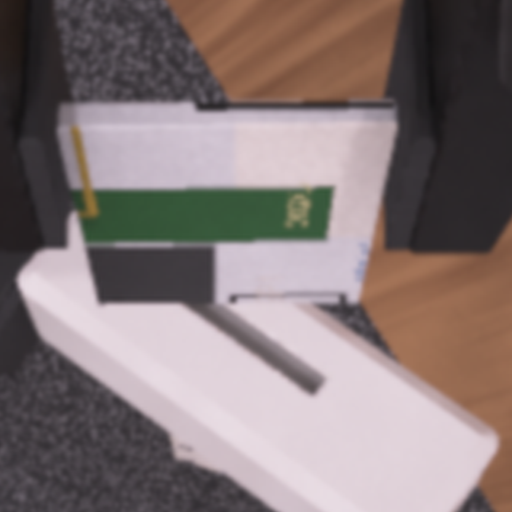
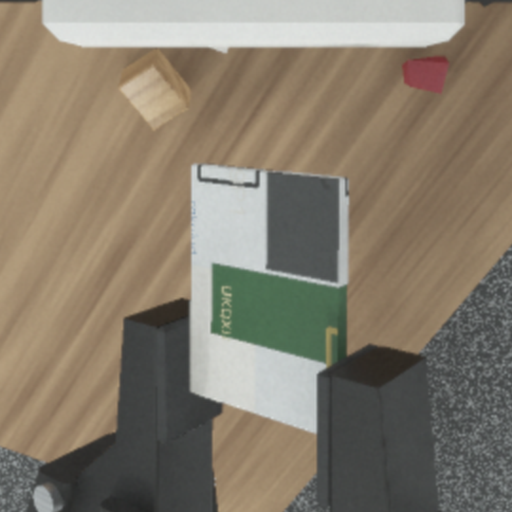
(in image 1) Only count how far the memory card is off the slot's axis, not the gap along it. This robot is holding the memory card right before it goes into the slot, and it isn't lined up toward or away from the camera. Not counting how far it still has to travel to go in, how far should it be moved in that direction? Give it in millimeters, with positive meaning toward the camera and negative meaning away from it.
-4.0 mm
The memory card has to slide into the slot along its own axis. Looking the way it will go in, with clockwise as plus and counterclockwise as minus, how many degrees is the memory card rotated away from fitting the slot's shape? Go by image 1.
-38.1°
